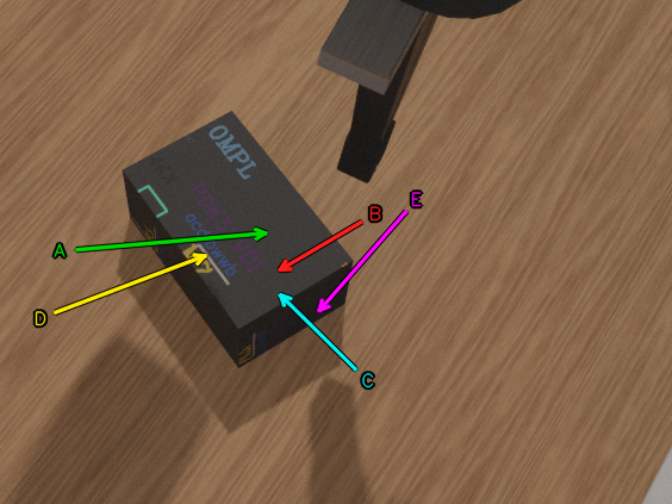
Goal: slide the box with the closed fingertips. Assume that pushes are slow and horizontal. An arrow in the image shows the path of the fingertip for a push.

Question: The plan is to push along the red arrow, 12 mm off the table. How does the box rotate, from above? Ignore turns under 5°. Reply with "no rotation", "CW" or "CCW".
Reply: CW

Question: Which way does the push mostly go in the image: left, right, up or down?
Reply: left
